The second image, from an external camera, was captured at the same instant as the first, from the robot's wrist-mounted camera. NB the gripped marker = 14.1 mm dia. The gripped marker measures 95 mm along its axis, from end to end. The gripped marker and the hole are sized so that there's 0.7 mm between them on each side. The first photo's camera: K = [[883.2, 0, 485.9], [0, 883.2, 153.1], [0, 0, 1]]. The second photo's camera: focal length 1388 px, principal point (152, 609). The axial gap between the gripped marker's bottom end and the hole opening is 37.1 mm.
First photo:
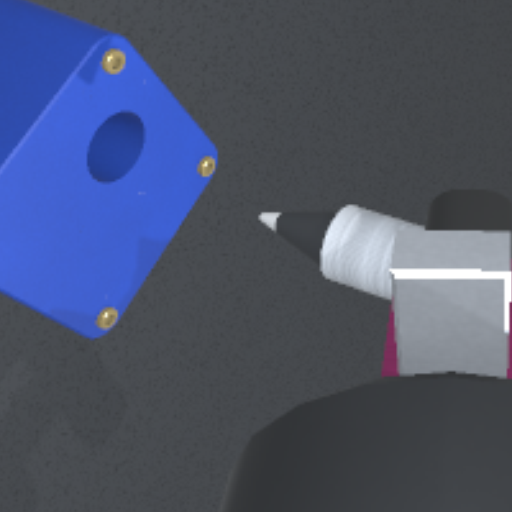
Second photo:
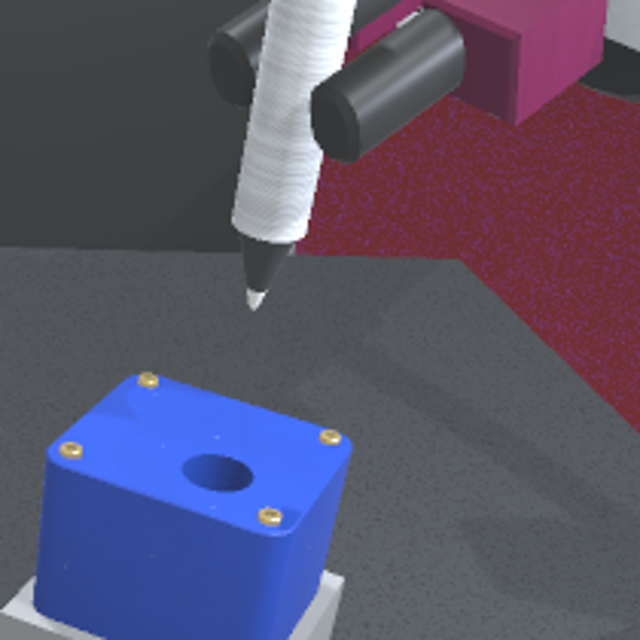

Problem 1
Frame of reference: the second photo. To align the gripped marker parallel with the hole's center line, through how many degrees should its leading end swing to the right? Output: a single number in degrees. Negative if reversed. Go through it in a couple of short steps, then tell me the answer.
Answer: Leading end at (252, 307)
50 mm back along its center line: (303, 48)
If it were straight, that would be at (299, 41)
The difference has a component of 4.9 px to the right
At about 5.75 px/mm, that's 4.9 / 5.75 = 0.9 mm
Its back end leans asin(0.9 / 50) = 1° that way, so its leading end points to the left
So: 1
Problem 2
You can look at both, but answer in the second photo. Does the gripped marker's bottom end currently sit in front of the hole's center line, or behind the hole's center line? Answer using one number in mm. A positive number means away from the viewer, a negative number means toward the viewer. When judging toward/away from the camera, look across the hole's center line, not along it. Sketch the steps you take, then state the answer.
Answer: The second photo: leading end at (252, 307), hole at (217, 472)
The first photo: leading end at (261, 216), hole at (116, 147)
Let g be the gap along the axis, d the offset away from the second photo's camera, and s the offset to the right in the second photo
s ≈ 1.2 mm
In the second photo it looks 33.0 mm out along the axis: 0.87 g + 0.49 d = 33.0
In the first photo it looks 1.4 mm across the axis (down is positive): 1.0 d + 0.05 s = 1.4
Solving: g = 37.2 mm, d = 1.3 mm
So: 1.3
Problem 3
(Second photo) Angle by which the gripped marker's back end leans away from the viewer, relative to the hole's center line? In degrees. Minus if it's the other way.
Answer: -5
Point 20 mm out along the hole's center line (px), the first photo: (195, 180)
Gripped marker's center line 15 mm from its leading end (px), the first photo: (330, 238)
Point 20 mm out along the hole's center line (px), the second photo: (232, 387)
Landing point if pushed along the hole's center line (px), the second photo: (223, 470)
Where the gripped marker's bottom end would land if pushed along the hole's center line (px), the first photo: (110, 152)
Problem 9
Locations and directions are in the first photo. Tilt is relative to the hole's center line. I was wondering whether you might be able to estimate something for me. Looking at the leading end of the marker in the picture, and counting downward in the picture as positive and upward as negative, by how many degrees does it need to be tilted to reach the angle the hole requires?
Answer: -5°
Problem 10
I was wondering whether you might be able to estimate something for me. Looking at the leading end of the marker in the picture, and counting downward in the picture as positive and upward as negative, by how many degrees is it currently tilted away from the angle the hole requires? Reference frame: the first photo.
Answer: +5°
